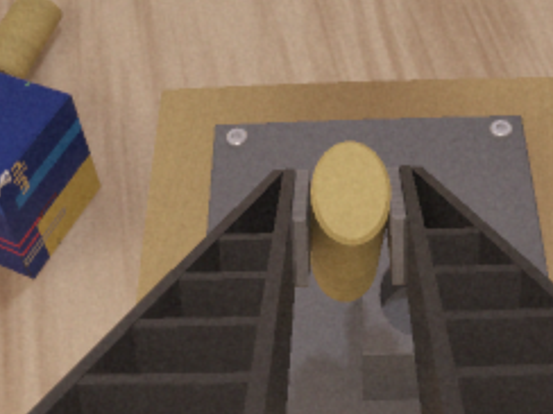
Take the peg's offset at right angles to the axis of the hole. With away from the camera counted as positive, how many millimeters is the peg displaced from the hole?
-1 mm
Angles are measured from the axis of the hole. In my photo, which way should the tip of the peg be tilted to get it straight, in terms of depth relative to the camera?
Toward the camera
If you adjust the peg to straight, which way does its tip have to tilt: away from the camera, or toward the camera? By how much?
Toward the camera, 16 degrees
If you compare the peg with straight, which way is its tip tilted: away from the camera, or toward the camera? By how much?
Away from the camera, 16 degrees
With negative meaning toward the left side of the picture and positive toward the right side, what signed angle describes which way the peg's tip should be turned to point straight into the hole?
+4°
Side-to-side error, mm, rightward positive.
-12 mm
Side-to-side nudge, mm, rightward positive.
12 mm
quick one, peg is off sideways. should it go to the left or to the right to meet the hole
to the right
